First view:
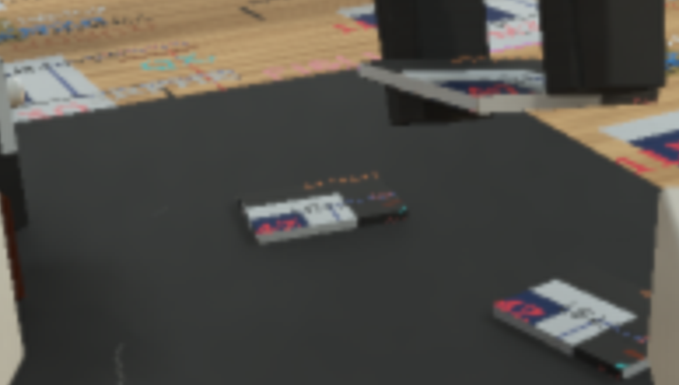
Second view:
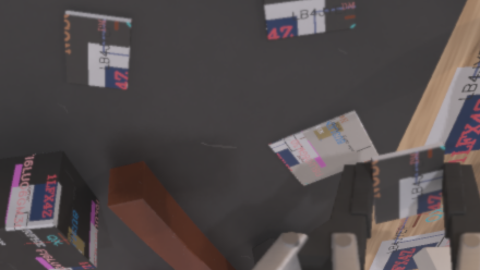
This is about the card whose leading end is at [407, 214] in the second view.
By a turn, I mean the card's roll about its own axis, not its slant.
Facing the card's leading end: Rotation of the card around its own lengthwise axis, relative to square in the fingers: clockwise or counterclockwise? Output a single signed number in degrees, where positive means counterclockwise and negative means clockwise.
-18
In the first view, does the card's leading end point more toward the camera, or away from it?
toward
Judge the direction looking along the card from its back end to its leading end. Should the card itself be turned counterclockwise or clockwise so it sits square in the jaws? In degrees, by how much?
18° clockwise
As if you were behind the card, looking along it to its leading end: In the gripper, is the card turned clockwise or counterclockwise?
counterclockwise
